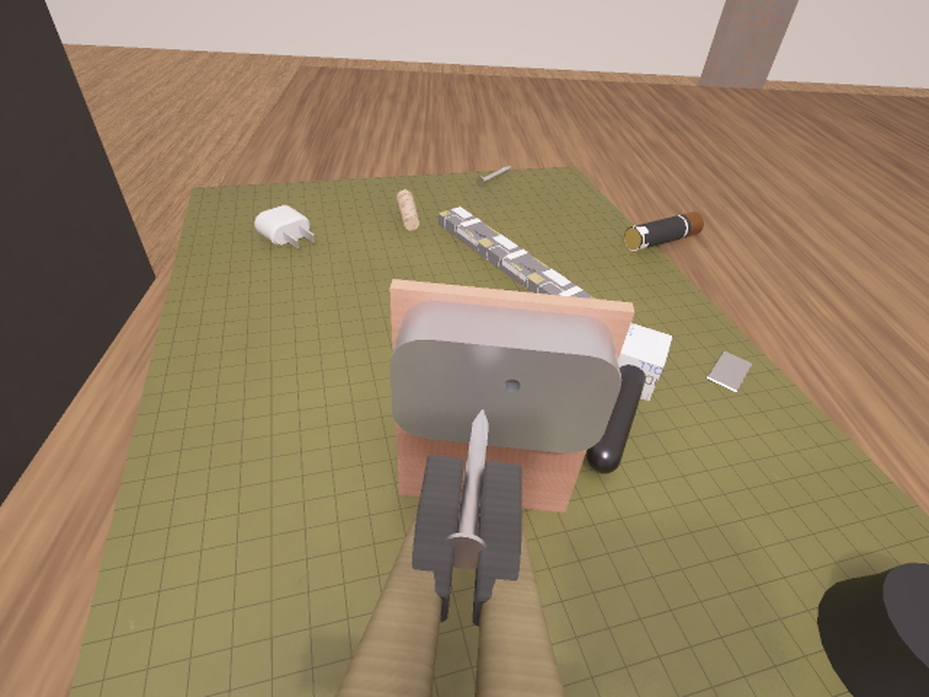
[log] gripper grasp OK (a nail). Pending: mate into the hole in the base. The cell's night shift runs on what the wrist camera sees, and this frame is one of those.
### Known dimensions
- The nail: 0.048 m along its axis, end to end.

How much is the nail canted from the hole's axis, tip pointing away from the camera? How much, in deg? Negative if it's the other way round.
+12
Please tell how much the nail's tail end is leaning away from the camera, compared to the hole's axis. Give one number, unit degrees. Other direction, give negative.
-12
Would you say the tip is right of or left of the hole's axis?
Left
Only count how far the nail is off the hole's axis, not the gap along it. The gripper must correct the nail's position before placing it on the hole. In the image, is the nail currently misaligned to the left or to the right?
To the left
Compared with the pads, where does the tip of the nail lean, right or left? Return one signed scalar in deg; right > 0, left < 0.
+2
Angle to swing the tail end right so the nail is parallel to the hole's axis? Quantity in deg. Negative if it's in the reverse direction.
+1
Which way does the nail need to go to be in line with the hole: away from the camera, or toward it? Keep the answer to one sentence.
It needs to go toward the camera.
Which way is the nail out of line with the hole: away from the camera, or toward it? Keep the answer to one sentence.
It is out of line away from the camera.
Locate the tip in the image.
[482, 410]
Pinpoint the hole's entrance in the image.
[512, 385]
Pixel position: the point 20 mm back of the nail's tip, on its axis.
[476, 458]
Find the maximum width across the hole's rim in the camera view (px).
17
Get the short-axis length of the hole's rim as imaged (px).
12
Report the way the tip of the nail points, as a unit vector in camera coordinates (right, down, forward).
[0.11, -0.49, 0.86]
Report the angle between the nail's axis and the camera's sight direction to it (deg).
36
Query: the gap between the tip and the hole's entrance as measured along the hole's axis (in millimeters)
9.1
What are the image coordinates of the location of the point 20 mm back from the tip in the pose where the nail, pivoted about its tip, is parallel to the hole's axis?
[477, 469]
